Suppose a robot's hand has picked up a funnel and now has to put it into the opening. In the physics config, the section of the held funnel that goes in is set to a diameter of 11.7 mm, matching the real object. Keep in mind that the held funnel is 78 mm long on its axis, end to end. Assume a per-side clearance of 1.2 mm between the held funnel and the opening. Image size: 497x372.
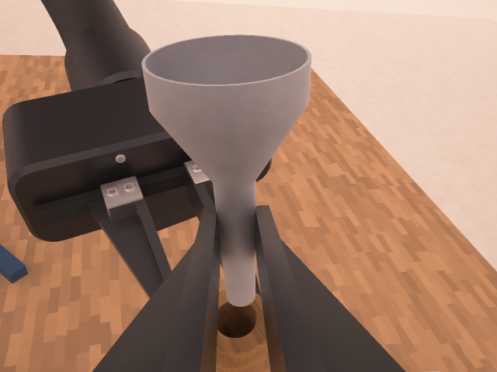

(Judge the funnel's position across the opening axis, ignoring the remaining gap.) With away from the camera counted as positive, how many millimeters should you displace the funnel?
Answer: -3.2 mm
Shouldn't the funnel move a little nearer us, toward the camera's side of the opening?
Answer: Yes
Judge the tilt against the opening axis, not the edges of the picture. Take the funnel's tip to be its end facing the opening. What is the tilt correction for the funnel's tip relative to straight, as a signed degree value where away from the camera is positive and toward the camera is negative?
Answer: +8°
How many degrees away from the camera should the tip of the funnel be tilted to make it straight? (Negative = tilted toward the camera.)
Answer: 8°
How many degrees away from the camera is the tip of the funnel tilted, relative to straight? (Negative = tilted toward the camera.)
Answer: -8°
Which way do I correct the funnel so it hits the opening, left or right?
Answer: left
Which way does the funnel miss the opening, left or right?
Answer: right
